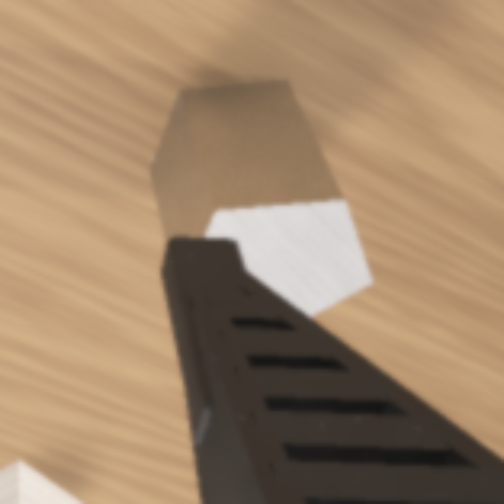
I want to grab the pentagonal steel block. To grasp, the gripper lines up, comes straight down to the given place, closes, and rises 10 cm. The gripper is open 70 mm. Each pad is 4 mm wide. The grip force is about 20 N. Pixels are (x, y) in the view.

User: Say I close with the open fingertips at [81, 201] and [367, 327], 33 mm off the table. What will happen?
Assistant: It's held firmly, and lifts cleanly.
